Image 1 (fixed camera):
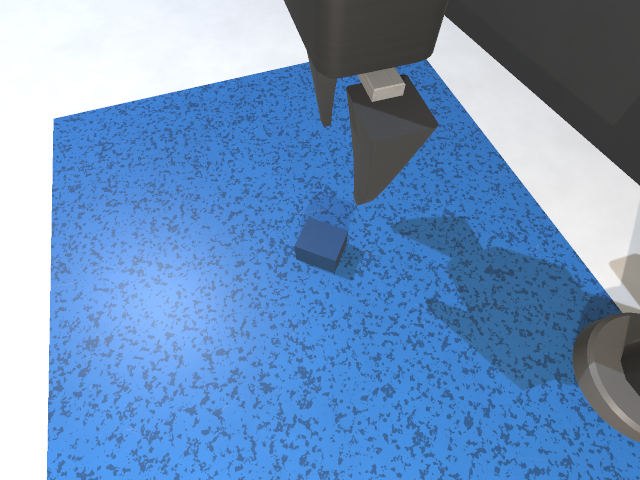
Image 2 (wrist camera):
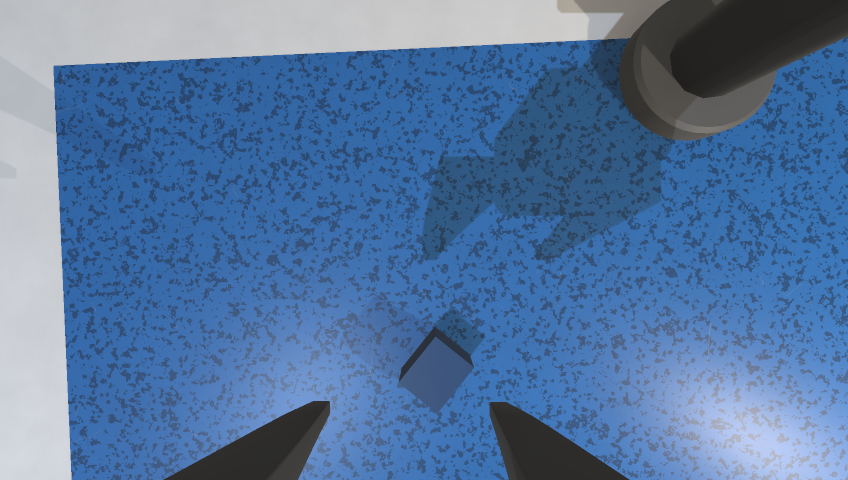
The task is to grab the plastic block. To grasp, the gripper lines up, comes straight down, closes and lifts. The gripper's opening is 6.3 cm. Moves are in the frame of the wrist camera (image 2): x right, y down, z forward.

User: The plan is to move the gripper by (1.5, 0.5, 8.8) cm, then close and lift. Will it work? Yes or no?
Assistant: No
